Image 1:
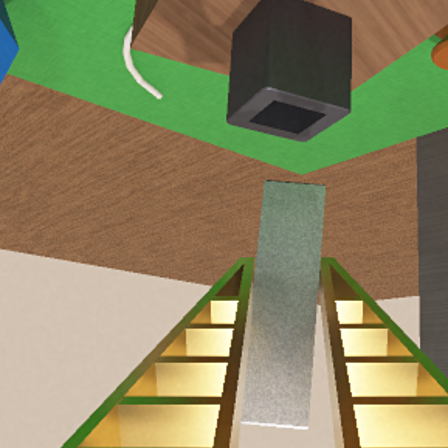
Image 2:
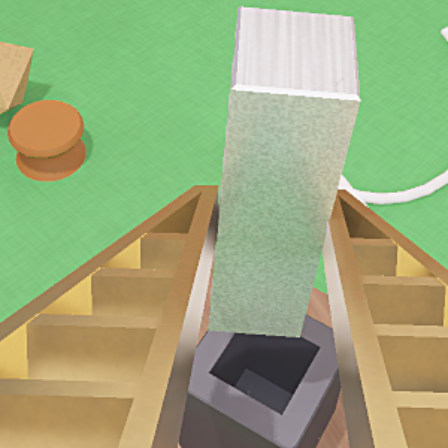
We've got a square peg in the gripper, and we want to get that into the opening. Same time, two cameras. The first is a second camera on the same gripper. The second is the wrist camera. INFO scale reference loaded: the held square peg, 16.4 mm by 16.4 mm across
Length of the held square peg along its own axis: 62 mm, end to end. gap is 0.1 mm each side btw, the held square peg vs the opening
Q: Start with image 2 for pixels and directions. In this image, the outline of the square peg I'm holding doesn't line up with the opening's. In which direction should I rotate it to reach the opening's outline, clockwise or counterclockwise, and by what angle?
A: Clockwise, 28°.
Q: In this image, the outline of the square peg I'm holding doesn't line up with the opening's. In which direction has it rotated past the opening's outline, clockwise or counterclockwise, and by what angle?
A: Counterclockwise, 28°.
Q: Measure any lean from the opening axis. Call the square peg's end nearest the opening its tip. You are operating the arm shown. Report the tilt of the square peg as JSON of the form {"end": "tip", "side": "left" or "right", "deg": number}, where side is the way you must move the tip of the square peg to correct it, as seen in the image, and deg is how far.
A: {"end": "tip", "side": "right", "deg": 3}
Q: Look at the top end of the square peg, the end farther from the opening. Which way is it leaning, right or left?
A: Right
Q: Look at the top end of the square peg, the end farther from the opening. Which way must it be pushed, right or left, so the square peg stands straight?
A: Left
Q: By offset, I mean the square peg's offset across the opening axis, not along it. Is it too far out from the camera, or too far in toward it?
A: Too far out from the camera, 2 mm.
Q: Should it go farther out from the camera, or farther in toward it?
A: Farther in toward the camera, 2 mm.
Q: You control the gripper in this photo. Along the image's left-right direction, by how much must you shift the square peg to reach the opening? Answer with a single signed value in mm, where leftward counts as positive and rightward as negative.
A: -3 mm
